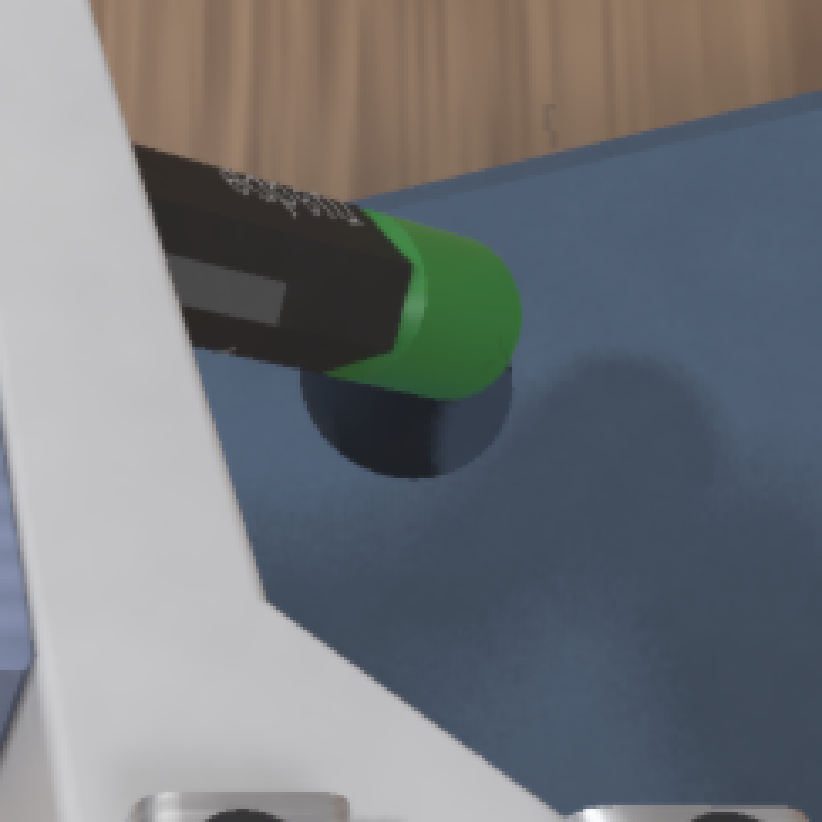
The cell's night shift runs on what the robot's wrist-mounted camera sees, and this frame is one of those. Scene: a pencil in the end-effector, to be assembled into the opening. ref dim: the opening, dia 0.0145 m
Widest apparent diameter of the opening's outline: 216 px
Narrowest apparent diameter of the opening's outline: 198 px
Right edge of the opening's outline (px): (511, 369)
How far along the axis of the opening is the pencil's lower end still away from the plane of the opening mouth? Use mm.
Unclear when looking along the axis: roughly 12 to 30 mm. A look from the side would help.
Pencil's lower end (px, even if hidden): (455, 318)
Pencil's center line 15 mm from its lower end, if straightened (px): (437, 273)
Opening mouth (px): (404, 376)
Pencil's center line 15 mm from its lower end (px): (303, 281)
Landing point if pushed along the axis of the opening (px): (479, 376)
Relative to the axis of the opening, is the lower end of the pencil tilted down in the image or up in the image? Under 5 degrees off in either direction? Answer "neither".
neither
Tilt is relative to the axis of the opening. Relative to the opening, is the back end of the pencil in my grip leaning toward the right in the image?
No
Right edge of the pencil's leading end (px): (515, 307)
